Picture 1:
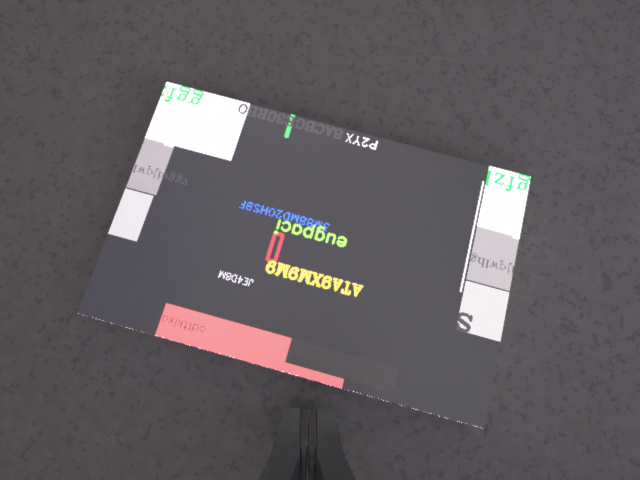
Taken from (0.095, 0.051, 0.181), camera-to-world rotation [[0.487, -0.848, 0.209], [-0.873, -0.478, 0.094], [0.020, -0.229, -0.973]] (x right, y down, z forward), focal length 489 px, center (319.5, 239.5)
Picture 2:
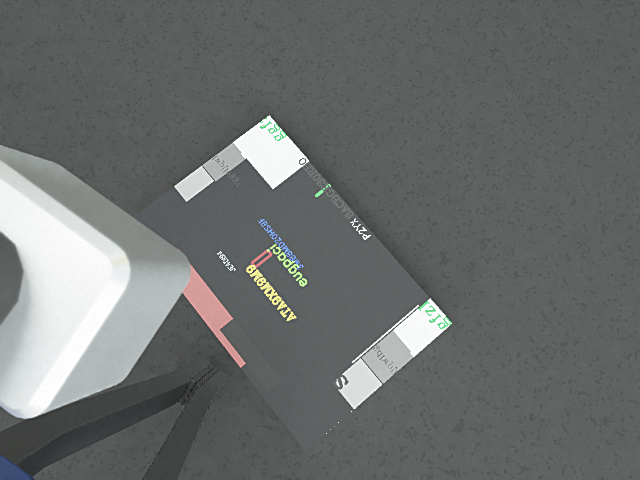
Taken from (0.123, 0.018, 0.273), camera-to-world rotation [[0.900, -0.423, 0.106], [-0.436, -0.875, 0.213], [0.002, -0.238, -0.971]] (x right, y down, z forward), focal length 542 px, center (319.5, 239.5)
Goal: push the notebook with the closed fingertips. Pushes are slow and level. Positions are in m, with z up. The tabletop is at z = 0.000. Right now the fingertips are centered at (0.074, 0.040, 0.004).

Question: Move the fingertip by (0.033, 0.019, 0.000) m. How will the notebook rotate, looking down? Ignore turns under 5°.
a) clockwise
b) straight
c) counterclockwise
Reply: b

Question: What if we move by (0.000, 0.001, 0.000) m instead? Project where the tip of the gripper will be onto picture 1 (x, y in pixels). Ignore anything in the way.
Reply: (306, 425)

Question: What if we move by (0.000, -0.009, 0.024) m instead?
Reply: (335, 454)

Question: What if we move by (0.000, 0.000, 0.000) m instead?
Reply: (308, 427)
